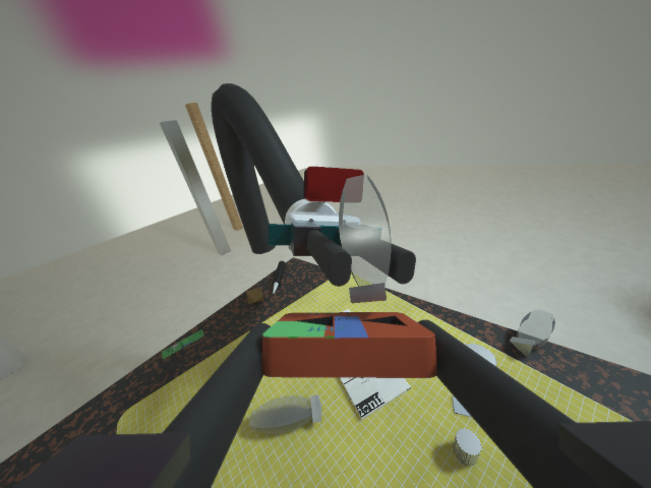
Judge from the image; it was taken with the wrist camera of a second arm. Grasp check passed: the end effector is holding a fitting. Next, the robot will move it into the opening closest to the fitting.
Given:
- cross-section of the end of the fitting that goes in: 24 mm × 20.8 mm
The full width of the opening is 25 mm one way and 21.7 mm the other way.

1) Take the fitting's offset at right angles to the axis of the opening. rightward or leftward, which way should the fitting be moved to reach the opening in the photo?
rightward
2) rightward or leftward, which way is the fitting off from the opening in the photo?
leftward
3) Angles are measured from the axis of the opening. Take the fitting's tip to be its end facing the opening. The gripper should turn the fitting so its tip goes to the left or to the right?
So the tip goes to the left.
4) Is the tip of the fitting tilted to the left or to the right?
The tip is tilted to the right.
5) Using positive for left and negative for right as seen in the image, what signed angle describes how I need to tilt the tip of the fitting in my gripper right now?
6°
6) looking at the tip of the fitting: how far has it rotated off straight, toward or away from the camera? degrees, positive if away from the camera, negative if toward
-7°
